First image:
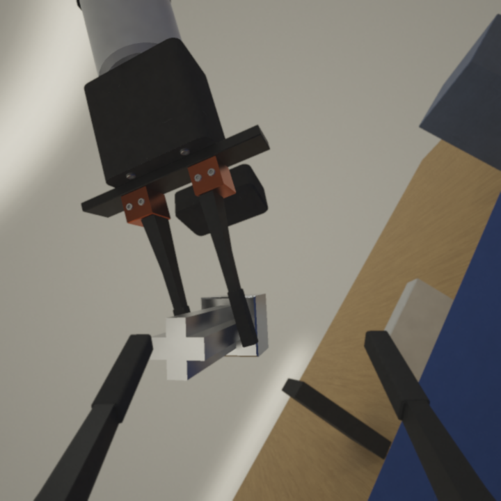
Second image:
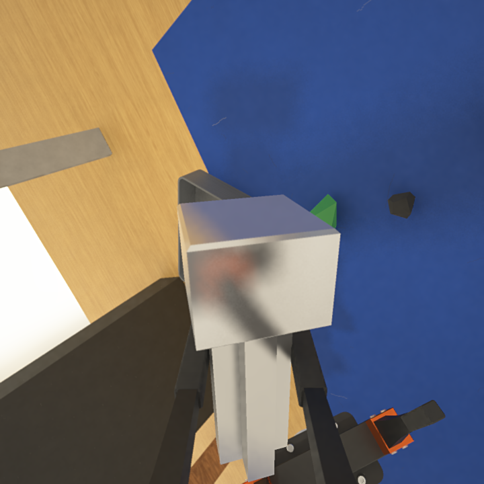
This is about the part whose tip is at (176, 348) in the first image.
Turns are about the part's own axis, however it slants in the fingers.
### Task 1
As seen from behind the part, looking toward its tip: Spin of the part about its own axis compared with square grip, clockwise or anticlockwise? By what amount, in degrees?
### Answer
14.6° anticlockwise
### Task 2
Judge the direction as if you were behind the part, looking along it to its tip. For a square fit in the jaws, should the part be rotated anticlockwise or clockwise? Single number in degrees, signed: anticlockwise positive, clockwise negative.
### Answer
-14.6
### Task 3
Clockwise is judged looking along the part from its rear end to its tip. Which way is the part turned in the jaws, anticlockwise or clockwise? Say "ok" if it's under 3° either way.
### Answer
anticlockwise
